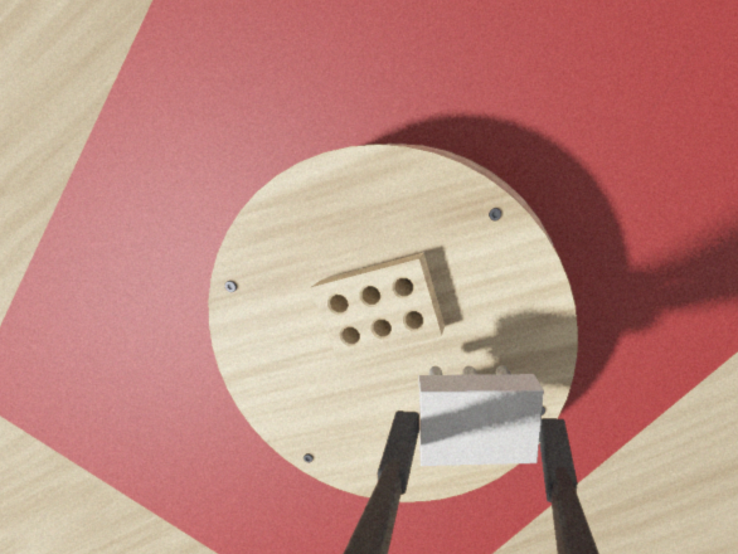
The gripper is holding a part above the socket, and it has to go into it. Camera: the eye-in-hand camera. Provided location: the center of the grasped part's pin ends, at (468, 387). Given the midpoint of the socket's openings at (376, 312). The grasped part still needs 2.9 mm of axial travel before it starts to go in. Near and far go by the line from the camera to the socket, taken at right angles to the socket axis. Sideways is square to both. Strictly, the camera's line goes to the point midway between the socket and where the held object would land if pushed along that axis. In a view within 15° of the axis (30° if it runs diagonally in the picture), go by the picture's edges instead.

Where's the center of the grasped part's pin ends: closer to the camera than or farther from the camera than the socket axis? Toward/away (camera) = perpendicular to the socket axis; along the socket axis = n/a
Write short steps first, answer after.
Leading end at (468, 387), socket at (376, 312)
Gap along the axis ≈ 2.9 mm
Pushed straight in, it lands at (468, 384)
Its miss has a component of 31.6 px farther from the camera
Scale that way ≈ 2.61 px/mm
Offset = 31.6 / 2.61 = 12.1 mm
Final answer: Farther
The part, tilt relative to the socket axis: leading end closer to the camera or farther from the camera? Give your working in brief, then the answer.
Leading end at (468, 387)
30 mm back along its center line: (479, 423)
If it were straight, that would be at (462, 425)
The difference has a component of 8.1 px closer to the camera
At about 2.85 px/mm, that's 8.1 / 2.85 = 2.8 mm
Its rear end leans asin(2.8 / 30) = 5° that way, so its leading end points farther from the camera
Final answer: Farther
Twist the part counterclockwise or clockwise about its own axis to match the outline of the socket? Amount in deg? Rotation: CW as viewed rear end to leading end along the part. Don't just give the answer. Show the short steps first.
Across its leading end, its midline runs from (430, 387) to (505, 386)
Matched to the socket, that would run from (432, 397) to (504, 376)
So it's rolled about 17° clockwise
Final answer: Counterclockwise, 17°
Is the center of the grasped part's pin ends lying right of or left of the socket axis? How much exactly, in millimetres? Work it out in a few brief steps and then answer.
Leading end at (468, 387), socket at (376, 312)
Gap along the axis ≈ 2.9 mm
Pushed straight in, it lands at (468, 384)
Its miss has a component of 112.2 px right
Scale that way ≈ 2.81 px/mm
Offset = 112.2 / 2.81 = 39.9 mm
Final answer: Right, 39.9 mm
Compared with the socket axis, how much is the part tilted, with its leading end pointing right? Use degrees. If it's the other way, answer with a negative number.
-9
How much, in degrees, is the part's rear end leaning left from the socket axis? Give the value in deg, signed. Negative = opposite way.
-9
